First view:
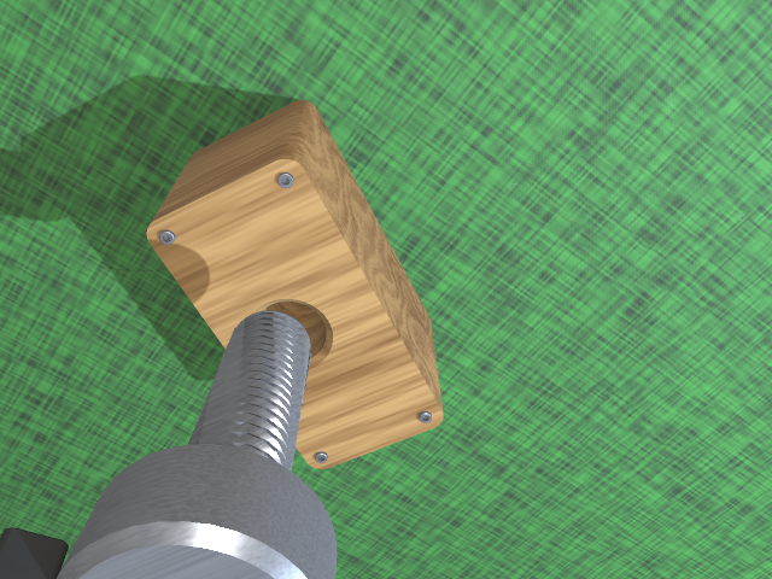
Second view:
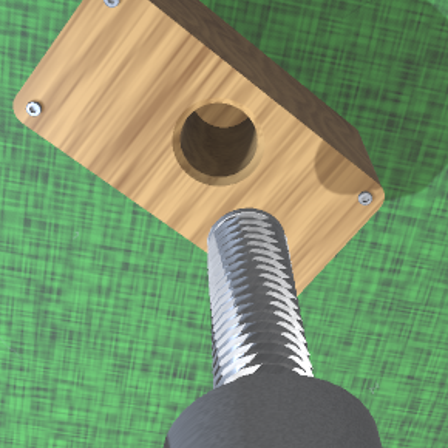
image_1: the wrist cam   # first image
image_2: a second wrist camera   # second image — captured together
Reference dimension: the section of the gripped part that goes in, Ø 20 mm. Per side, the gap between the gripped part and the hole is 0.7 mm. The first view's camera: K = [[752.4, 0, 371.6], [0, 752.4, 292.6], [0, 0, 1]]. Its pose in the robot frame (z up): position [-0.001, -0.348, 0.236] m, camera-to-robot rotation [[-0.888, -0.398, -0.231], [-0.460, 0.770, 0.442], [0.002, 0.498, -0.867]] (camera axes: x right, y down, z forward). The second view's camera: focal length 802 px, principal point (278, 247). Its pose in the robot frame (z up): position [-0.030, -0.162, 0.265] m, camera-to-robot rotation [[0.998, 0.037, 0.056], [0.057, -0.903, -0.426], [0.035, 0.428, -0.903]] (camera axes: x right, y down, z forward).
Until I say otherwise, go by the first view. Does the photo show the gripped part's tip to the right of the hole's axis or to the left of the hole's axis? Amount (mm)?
4.1 mm left
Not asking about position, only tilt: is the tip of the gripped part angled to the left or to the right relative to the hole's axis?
right
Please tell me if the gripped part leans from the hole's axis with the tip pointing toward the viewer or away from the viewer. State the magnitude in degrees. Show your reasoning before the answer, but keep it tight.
Tip at (271, 345)
50 mm back along its center line: (236, 467)
If it were straight, that would be at (240, 497)
The difference has a component of 26.9 px toward the viewer
At about 4.03 px/mm, that's 26.9 / 4.03 = 6.7 mm
Its rear end leans asin(6.7 / 50) = 8° that way, so its tip points away from the viewer
Answer: 8° away
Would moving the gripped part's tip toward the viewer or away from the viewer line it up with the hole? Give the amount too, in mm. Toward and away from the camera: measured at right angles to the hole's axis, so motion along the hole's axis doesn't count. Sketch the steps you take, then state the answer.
The first view: tip at (271, 345), hole at (289, 336)
The second view: tip at (246, 240), hole at (218, 142)
Let g be the gap along the axis, d the offset away from the first view's camera, and s the offset to the right in the first view
s ≈ -4.1 mm
In the first view it looks 2.8 mm out along the axis: 0.56 g + 0.83 d + 0.01 s = 2.8
In the second view it looks 23.1 mm out along the axis: 0.31 g - 0.9 d + 0.31 s = 23.1
Solving: g = 29.9 mm, d = -16.8 mm
Answer: 16.8 mm away
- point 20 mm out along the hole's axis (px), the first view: (282, 378)
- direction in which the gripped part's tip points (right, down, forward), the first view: [0.00, -0.37, 0.93]
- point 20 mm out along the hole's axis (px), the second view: (216, 167)
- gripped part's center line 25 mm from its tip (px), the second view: (253, 299)
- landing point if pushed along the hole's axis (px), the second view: (246, 195)
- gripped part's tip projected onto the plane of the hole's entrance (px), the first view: (283, 284)
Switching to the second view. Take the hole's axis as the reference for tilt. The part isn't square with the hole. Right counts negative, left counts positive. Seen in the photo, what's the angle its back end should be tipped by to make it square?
4°
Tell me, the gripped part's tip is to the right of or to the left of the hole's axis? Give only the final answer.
right
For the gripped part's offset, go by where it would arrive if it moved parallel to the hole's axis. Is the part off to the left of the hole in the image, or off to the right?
It's off to the right.
